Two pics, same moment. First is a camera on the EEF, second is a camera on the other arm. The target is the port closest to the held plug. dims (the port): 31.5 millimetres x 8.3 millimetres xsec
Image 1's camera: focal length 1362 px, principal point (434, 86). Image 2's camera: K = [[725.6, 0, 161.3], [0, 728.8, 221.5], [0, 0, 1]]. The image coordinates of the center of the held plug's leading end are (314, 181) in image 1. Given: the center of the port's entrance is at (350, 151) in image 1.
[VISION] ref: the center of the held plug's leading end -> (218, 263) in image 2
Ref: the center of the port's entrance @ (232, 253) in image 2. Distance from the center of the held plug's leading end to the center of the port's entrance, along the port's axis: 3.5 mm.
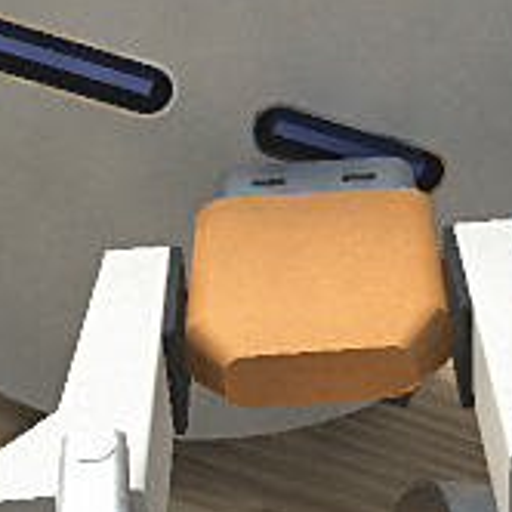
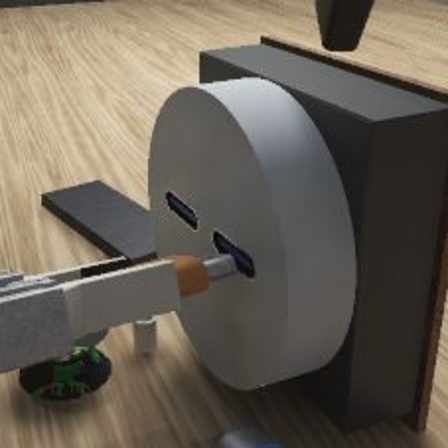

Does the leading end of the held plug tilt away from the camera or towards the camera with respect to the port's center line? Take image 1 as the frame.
Towards
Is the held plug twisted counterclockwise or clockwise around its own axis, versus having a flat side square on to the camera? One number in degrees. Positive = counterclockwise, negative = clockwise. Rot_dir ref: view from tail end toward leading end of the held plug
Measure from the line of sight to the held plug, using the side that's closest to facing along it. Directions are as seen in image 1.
+2
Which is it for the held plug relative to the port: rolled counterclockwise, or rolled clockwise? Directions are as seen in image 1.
Counterclockwise
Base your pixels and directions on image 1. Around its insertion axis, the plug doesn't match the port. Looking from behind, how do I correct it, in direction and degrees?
Clockwise by 24°
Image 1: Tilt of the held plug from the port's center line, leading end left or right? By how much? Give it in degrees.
Right, 1 degree
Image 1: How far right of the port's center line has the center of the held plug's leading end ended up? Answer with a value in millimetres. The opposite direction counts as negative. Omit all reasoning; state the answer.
-5.9
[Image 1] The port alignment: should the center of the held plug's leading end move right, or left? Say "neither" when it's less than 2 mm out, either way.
Right
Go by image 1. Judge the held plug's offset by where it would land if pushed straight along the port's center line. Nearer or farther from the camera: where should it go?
nearer
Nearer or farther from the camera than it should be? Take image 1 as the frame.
farther
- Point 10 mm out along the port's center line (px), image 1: (354, 183)
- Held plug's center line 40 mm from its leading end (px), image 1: (319, 346)
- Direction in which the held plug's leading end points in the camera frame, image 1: [-0.09, -0.47, 0.88]
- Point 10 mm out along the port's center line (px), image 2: (208, 259)
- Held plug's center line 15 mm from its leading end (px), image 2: (182, 273)
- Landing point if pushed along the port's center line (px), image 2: (227, 261)
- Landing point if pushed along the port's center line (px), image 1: (314, 171)
